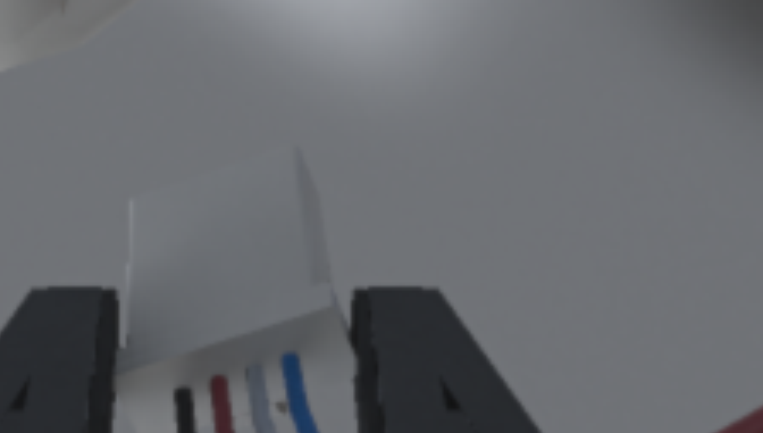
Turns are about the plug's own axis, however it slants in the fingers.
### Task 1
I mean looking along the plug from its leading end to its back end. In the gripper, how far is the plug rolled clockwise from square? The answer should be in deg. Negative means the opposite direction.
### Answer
20
